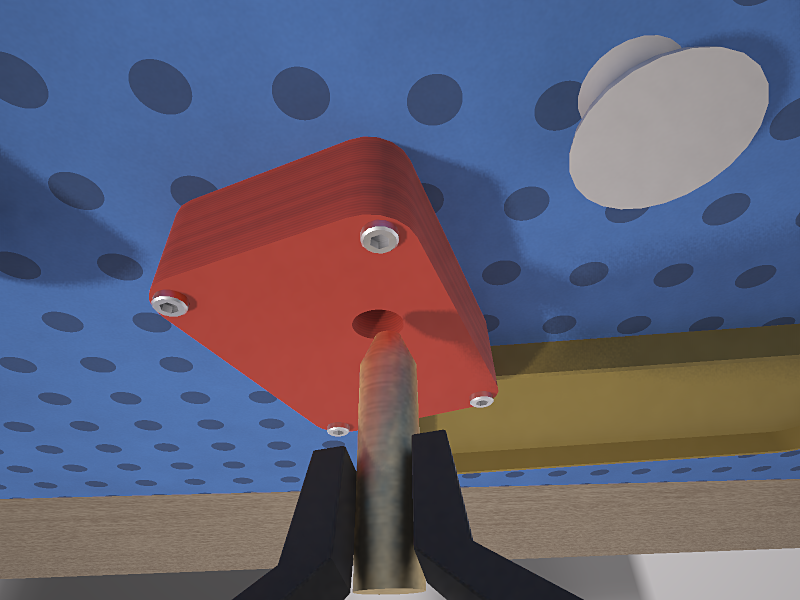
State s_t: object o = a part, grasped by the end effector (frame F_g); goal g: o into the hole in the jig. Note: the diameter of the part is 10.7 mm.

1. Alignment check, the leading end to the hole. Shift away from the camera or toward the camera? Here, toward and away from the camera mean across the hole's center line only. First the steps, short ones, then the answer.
Leading end at (388, 337), hole at (378, 324)
Gap along the axis ≈ 6.4 mm
Pushed straight in, it lands at (387, 311)
Its miss has a component of 13.6 px toward the camera
Scale that way ≈ 2.75 px/mm
Offset = 13.6 / 2.75 = 4.9 mm
So: away
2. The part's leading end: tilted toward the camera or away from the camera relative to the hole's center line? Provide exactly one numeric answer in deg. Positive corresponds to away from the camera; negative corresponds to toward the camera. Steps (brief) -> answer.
Leading end at (388, 337)
30 mm back along its center line: (389, 498)
If it were straight, that would be at (393, 496)
The difference has a component of 2.3 px away from the camera
At about 1.77 px/mm, that's 2.3 / 1.77 = 1.3 mm
Its rear end leans asin(1.3 / 30) = 2° that way, so its leading end points toward the camera
So: -2
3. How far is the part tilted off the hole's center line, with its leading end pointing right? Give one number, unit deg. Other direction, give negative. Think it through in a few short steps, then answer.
Leading end at (388, 337)
30 mm back along its center line: (389, 498)
If it were straight, that would be at (393, 496)
The difference has a component of 4.4 px left
At about 6.24 px/mm, that's 4.4 / 6.24 = 0.7 mm
Its rear end leans asin(0.7 / 30) = 1° that way, so its leading end points right
So: 1
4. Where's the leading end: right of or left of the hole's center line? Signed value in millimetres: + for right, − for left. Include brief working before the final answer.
Leading end at (388, 337), hole at (378, 324)
Gap along the axis ≈ 6.4 mm
Pushed straight in, it lands at (387, 311)
Its miss has a component of 9.4 px right
Scale that way ≈ 4.79 px/mm
Offset = 9.4 / 4.79 = 2.0 mm
So: 2.0
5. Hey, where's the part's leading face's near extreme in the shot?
(388, 330)
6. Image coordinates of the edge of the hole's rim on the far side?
(378, 338)
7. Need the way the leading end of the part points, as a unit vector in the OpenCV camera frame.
[-0.02, -0.81, 0.58]
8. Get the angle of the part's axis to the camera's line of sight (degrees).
60
